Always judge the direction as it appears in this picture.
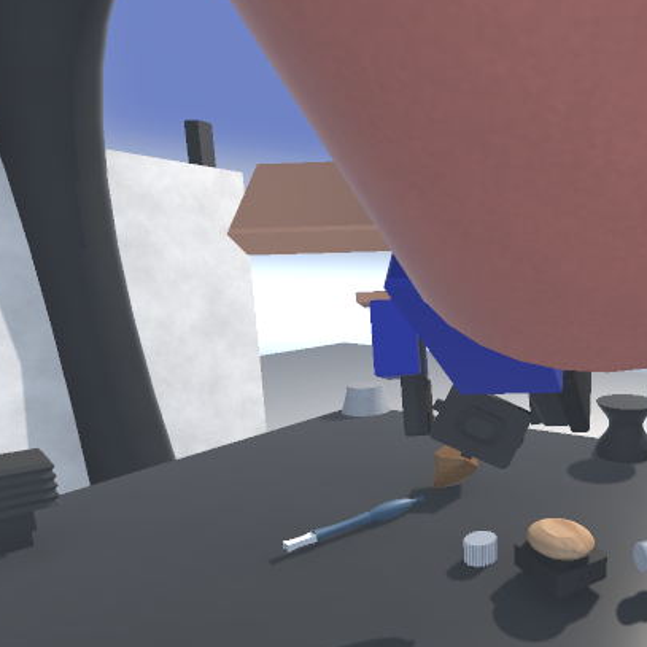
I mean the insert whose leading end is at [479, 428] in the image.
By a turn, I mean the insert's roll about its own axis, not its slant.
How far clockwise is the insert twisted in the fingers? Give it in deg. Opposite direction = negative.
31
